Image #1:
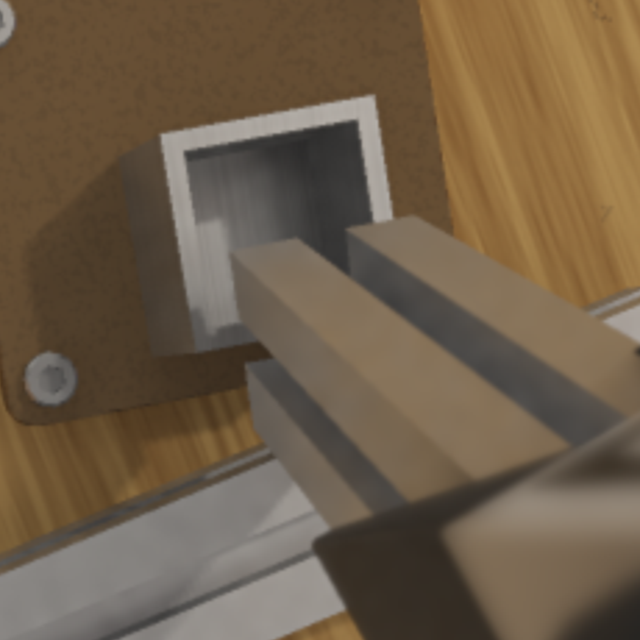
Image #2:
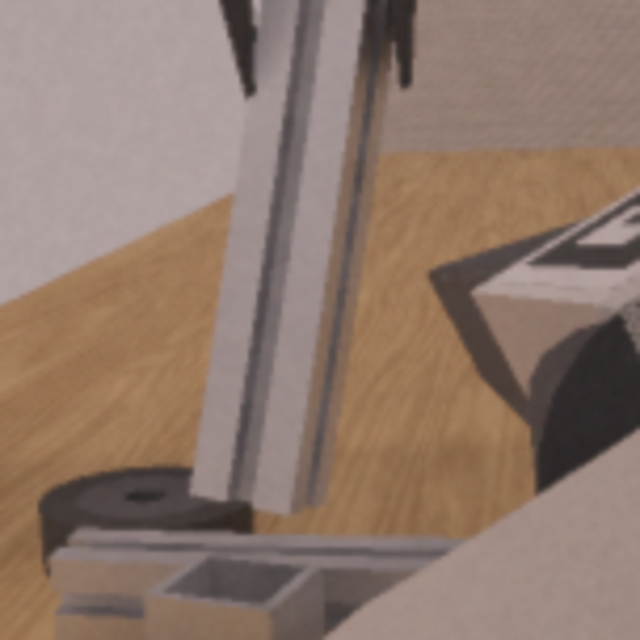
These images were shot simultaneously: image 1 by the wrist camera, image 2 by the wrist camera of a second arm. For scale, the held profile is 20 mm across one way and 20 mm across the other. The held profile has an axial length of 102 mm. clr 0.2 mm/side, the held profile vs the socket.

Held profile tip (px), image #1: x=332, y=323
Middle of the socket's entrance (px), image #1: x=284, y=224
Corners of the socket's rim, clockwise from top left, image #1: x=183, y=150, x=357, y=118, x=385, y=296, x=212, y=329
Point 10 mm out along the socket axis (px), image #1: x=310, y=216
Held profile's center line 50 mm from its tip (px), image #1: x=449, y=426
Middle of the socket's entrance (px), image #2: x=235, y=579
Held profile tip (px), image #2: x=259, y=499
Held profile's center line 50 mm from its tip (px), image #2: x=299, y=237
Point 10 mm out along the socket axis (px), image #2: x=232, y=528
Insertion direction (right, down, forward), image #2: [0.06, 0.98, 0.17]
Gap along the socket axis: 12 mm
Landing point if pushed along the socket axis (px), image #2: x=261, y=559
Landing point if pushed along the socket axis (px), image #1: x=300, y=327

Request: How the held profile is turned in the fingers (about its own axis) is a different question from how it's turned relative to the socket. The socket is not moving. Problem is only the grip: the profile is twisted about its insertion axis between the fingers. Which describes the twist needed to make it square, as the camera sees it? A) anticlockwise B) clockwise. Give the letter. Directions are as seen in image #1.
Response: A

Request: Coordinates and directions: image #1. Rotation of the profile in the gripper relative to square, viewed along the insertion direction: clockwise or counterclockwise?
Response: Clockwise

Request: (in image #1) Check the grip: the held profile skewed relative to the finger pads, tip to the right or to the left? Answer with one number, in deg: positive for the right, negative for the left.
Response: 13

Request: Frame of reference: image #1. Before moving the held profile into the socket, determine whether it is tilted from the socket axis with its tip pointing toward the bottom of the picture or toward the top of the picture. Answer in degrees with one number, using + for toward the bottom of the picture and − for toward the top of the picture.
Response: -11

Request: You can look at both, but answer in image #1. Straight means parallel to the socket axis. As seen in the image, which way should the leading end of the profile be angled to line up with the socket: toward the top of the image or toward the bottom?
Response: bottom

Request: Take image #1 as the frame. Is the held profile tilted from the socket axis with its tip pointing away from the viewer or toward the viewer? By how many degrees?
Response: Away, 8°

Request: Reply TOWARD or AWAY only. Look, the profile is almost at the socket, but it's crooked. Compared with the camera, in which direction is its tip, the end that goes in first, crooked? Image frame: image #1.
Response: AWAY

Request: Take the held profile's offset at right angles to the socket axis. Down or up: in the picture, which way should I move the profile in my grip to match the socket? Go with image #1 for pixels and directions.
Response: up

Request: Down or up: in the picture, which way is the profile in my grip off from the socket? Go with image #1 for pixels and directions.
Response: down

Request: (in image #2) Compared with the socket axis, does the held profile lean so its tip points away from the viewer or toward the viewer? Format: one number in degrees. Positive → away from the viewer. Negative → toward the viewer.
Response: -7
